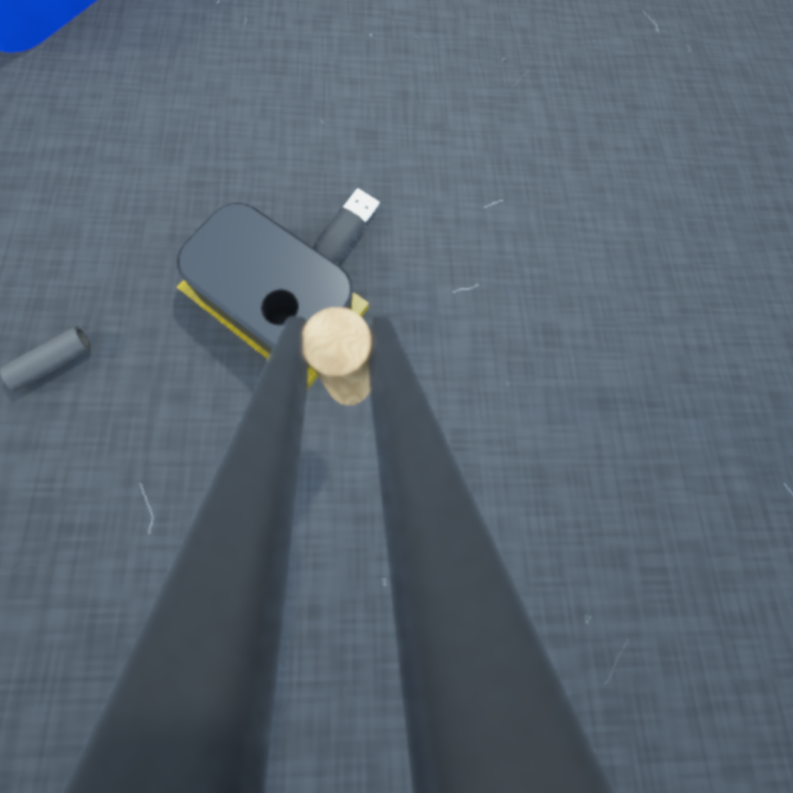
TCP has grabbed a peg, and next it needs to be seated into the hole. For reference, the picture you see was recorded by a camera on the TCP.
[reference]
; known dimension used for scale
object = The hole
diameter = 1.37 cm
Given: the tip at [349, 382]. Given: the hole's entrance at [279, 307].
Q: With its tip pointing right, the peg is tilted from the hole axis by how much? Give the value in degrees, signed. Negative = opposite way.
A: 4
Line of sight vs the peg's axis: 8 degrees
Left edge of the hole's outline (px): [261, 307]
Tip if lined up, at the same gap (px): [273, 289]
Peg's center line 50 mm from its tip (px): [338, 347]
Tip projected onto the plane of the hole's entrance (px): [348, 391]
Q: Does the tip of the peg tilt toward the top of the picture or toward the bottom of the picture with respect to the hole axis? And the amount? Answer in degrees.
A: Up, 1 degree
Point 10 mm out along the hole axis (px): [276, 298]
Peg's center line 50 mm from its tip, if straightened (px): [354, 342]
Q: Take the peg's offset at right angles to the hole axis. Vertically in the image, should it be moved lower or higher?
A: Higher
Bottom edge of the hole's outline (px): [278, 325]
